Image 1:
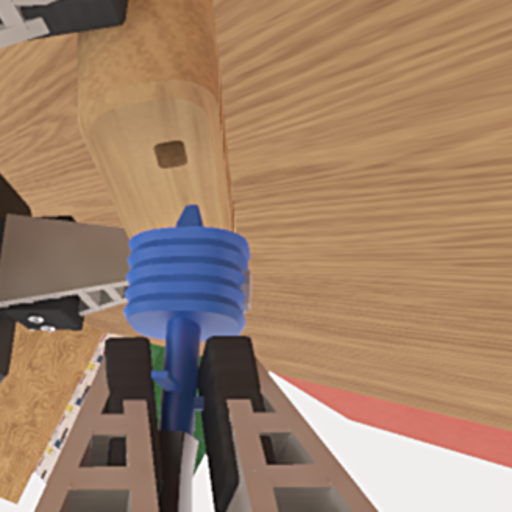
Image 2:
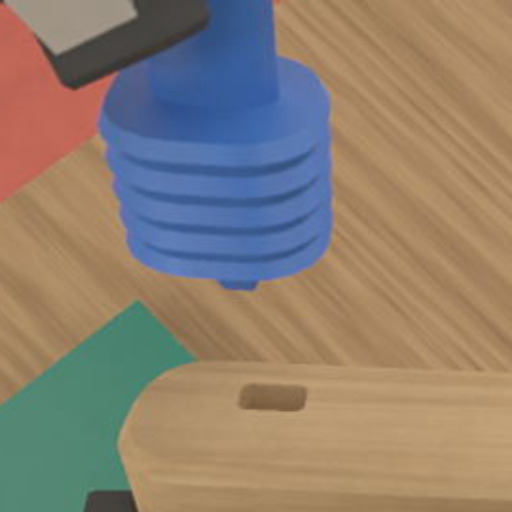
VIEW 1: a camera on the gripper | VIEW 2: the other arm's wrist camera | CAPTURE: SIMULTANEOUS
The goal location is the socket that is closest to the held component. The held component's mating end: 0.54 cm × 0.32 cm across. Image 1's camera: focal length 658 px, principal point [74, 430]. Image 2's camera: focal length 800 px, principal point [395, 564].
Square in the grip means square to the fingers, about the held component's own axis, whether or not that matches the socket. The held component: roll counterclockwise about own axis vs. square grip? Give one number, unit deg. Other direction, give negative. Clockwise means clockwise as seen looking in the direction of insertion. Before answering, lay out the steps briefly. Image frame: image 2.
Across its tip, its midline runs from [223, 283] to [256, 285]
Square in the fingers, that would run from [225, 280] to [254, 288]
So it's rolled about 18° counterclockwise
=> 18
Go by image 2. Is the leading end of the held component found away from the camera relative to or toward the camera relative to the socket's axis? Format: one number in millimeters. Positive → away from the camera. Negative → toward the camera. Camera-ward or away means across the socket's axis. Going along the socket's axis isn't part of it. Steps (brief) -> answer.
Image 2: tip at [239, 284], socket at [272, 397]
Image 1: tip at [193, 209], socket at [171, 155]
Let g be the gap along the axis, d the offset away from image 2's camera, and s the offset to the right in image 2
s ≈ -1.5 mm
In image 2 it looks 9.5 mm out along the axis: 0.81 g + 0.58 d + 0.01 s = 9.5
In image 1 it looks 2.5 mm across the axis (right is positive): 0.93 d + 0.36 s = 2.5
Solving: g = 9.4 mm, d = 3.3 mm
=> 3.3
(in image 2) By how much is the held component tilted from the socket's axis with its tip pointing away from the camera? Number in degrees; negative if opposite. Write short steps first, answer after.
If it were straight, the held component would be seen about 62° from end-on
It's seen about 55° from end-on
Its tail end leans 62 - 55 = 7° toward the camera, so its tip points away from the camera
=> 7
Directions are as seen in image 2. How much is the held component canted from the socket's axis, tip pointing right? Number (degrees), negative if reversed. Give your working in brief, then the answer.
Tip at [239, 284]
10 mm back along its center line: [224, 168]
If it were straight, that would be at [221, 160]
The difference has a component of 2.3 px right
At about 13.53 px/mm, that's 2.3 / 13.53 = 0.2 mm
Its tail end leans asin(0.2 / 10) = 1° that way, so its tip points left
=> -1
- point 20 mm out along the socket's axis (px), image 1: [176, 297]
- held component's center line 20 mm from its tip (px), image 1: [181, 364]
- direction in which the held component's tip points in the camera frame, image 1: [0.09, -0.99, 0.09]
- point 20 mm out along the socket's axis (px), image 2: [242, 168]
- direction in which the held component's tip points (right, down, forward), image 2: [-0.05, 0.58, 0.81]
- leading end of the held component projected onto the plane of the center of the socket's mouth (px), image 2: [253, 378]
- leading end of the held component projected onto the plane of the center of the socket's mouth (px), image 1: [190, 141]
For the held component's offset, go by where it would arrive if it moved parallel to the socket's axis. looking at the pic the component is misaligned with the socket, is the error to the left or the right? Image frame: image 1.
to the right
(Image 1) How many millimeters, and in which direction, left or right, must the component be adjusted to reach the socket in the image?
2.5 mm, left
